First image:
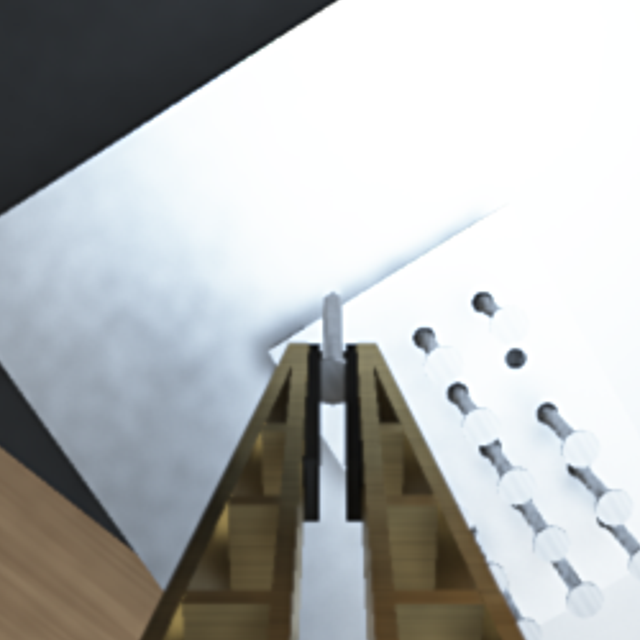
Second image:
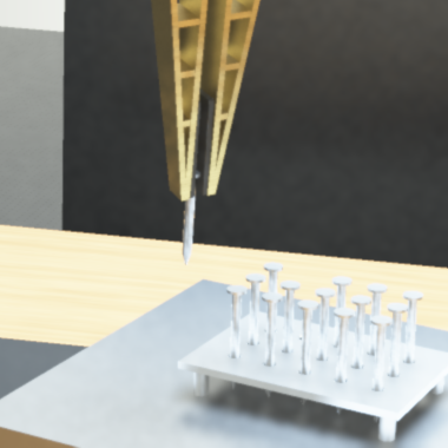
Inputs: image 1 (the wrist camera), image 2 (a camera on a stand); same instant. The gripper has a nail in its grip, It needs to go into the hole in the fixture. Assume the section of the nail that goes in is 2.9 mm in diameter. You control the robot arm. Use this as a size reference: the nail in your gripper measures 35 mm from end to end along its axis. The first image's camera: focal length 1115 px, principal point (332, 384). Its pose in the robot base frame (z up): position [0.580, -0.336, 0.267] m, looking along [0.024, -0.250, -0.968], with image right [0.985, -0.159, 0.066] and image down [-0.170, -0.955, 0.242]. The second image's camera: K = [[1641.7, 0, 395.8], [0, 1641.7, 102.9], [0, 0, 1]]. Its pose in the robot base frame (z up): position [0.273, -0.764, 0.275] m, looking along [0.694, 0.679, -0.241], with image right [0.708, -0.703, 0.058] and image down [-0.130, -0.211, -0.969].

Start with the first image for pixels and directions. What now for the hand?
Swing the nail's rear end 4 degrees to the right and 11 degrees toward the top of the picture, pivoting on its tip. Shift the nail 36 mm to the right and 17 mm toward the bottom of the picture. Then guide it straight in.
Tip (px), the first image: (332, 292)
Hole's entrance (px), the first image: (515, 358)
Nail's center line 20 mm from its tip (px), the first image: (332, 340)
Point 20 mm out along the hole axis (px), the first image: (542, 384)
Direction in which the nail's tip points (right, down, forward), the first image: [0.00, -0.42, 0.91]
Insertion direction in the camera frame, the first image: [-0.07, -0.24, 0.97]
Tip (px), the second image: (185, 264)
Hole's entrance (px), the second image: (304, 337)
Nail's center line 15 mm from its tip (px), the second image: (188, 224)
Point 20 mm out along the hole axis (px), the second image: (307, 281)
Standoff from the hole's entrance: 26 mm
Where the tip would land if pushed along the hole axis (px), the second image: (183, 339)
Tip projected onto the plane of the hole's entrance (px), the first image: (323, 268)
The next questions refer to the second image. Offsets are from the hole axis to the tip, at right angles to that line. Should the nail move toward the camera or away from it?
away
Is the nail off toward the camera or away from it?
toward
